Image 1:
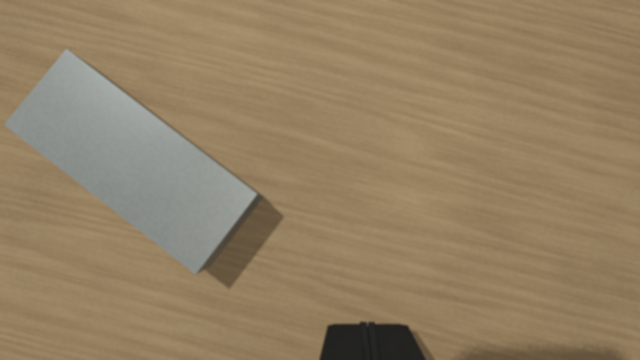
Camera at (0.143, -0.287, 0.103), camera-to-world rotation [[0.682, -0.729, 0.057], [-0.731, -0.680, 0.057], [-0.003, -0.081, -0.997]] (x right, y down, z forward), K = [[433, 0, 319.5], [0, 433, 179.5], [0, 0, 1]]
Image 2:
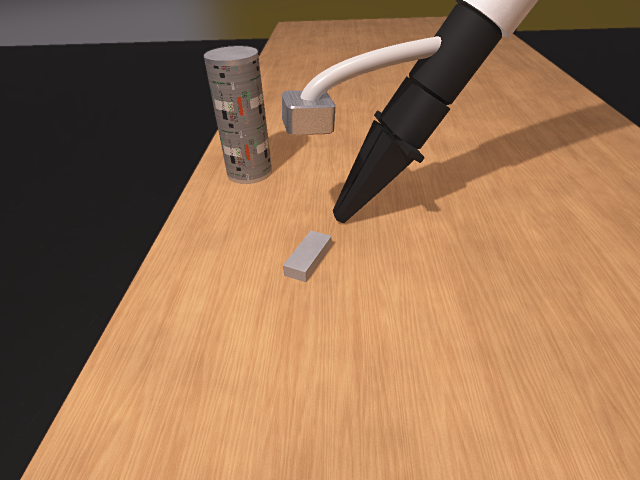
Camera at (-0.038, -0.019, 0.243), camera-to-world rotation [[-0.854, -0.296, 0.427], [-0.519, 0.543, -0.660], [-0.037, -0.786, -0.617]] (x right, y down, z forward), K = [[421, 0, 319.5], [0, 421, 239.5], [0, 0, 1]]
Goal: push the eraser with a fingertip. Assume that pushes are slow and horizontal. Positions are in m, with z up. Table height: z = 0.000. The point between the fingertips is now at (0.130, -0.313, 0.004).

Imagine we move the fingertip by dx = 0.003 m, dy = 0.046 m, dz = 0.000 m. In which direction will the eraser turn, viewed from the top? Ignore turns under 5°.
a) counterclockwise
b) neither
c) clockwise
a
